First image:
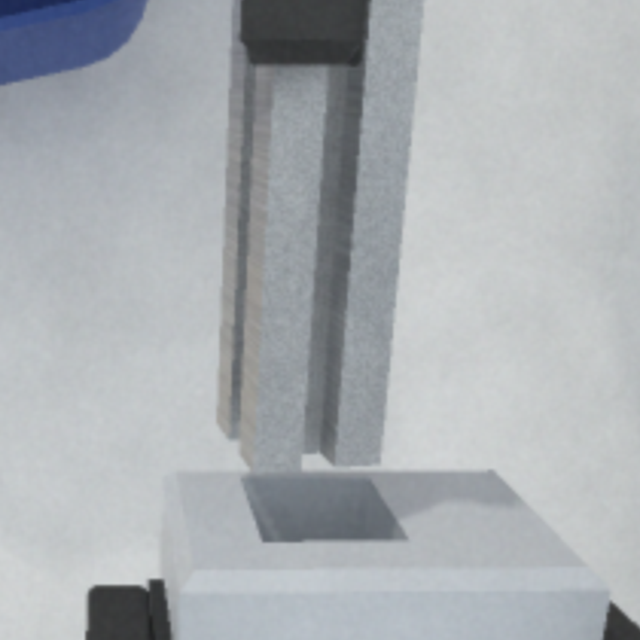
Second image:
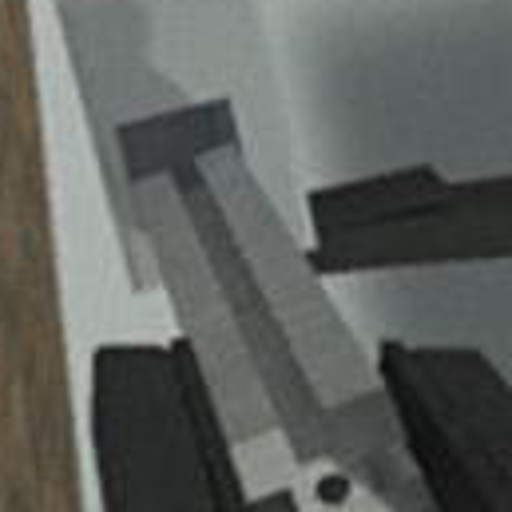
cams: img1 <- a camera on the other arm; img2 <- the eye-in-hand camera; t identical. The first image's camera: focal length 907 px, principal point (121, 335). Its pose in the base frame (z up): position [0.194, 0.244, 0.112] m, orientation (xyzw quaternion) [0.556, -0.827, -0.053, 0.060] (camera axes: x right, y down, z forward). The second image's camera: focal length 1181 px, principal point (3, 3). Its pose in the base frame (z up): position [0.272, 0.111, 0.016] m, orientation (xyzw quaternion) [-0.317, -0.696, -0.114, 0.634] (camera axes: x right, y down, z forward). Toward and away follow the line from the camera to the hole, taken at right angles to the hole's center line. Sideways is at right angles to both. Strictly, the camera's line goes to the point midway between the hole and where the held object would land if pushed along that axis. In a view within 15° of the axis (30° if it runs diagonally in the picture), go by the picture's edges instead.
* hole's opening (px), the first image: (319, 506)
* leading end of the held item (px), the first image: (294, 443)
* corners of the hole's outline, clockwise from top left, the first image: (240, 477), (368, 476), (410, 541), (262, 541)
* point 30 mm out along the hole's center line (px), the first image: (337, 266)
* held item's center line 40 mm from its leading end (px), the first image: (316, 97)
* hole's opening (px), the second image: (185, 165)
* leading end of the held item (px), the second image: (201, 210)
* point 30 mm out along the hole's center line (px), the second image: (228, 254)
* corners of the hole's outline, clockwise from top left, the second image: (113, 126), (229, 95), (255, 203), (141, 233)
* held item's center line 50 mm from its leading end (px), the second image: (297, 414)
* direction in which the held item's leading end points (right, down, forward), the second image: [-0.02, -0.22, 0.98]
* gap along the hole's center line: 8.4 mm
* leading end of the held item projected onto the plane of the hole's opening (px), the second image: (190, 188)
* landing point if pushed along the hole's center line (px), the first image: (289, 506)
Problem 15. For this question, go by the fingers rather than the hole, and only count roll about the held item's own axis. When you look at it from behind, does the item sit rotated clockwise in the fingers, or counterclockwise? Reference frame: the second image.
counterclockwise
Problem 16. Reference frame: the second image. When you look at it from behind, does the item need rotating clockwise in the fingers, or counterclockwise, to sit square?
clockwise
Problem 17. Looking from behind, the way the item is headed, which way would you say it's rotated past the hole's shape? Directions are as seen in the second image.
Counterclockwise.
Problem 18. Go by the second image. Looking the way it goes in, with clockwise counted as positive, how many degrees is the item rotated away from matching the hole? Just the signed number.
-8.6
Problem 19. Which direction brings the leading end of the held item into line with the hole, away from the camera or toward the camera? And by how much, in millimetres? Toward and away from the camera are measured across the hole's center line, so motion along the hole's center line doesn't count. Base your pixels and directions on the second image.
toward, 3.5 mm
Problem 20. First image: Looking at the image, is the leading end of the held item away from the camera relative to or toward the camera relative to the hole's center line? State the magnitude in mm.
toward, 0.8 mm
